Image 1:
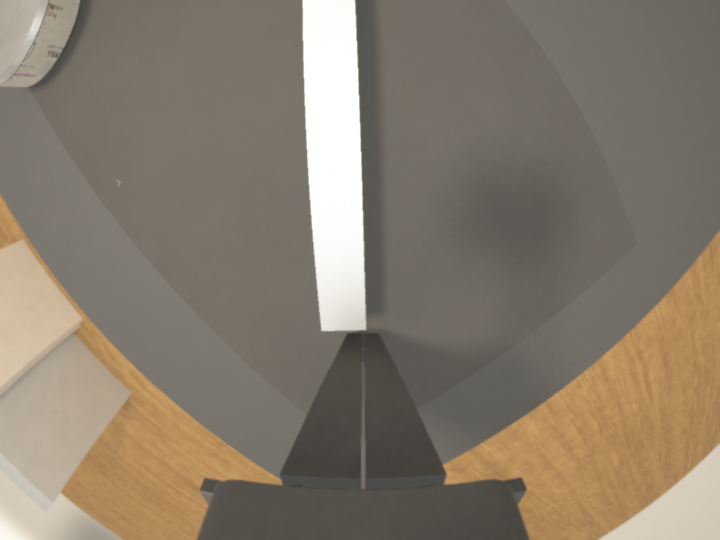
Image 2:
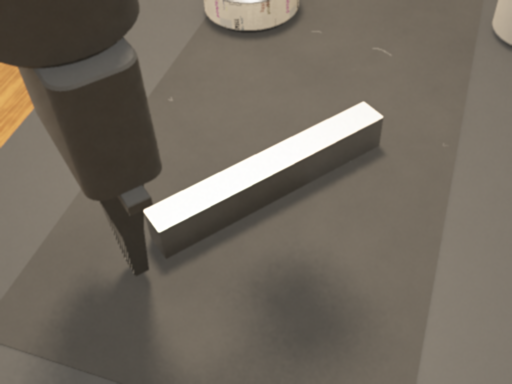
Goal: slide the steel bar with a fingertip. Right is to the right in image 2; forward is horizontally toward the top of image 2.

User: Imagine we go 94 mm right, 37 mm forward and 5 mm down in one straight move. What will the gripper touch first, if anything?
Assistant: The steel bar
